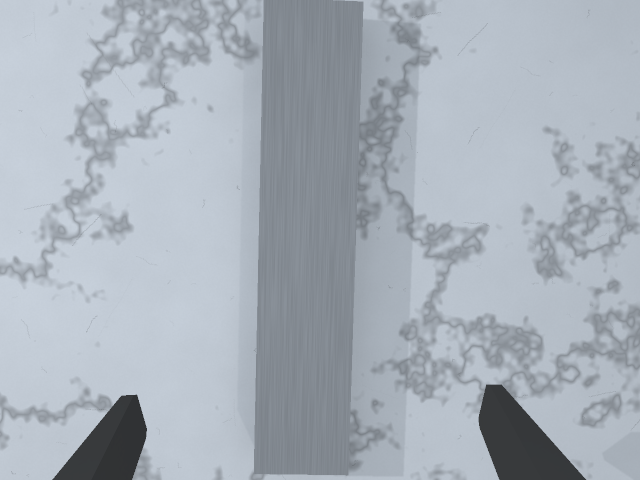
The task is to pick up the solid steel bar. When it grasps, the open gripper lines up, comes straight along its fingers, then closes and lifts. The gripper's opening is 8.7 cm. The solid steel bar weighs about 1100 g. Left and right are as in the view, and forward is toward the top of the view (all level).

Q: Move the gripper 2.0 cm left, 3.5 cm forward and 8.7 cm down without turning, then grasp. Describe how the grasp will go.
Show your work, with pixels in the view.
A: Open fingertips: (170, 250) and (363, 246)
Their height above the table: 0.7 cm
Way in: clear.
The fingers overlap it by 1.3 cm from their tips.
Width at the pads: 4.1 cm
Once gripped, the pads press on it head-on.
Weight: about 1100 g
Center of mass: (307, 242)
The pads can hold that.
Answer: It's held firmly, and lifts cleanly.
